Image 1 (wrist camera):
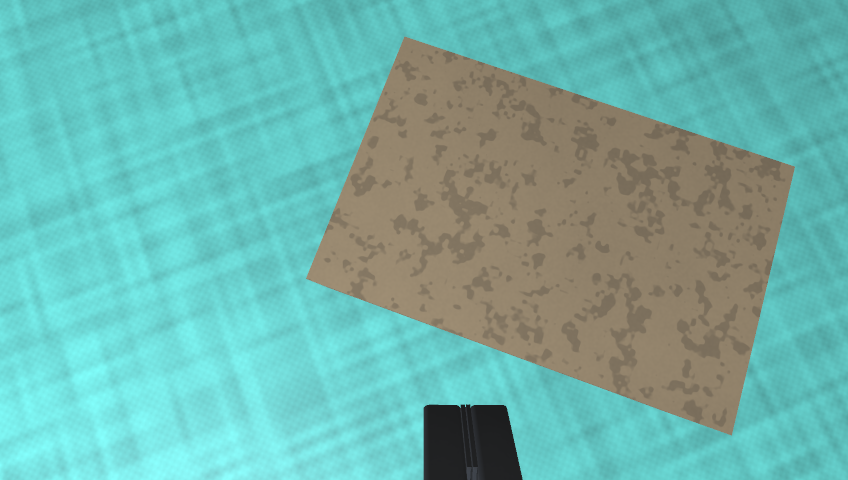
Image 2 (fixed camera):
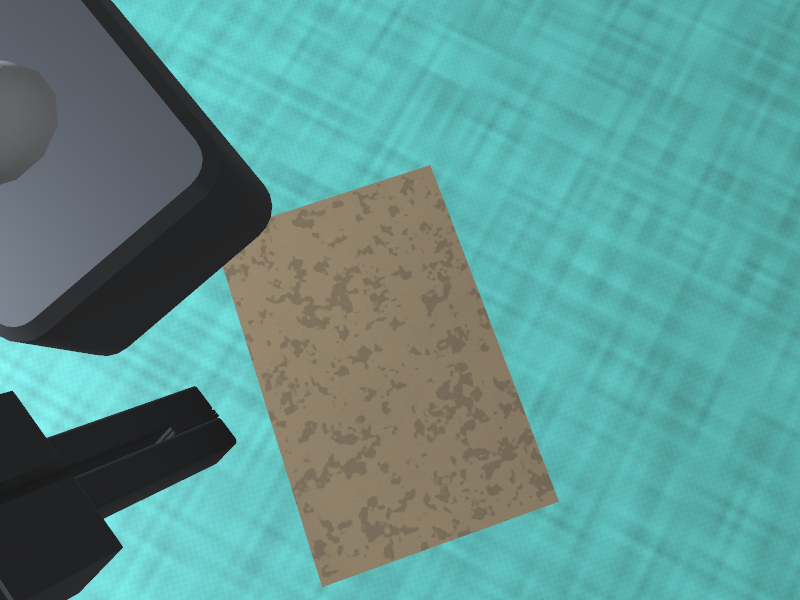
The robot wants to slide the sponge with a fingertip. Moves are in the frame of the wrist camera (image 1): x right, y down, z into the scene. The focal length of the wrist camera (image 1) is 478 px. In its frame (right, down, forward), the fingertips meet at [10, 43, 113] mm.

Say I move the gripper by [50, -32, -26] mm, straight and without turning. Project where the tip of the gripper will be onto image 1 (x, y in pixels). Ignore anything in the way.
[754, 299]

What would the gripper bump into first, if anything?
The sponge
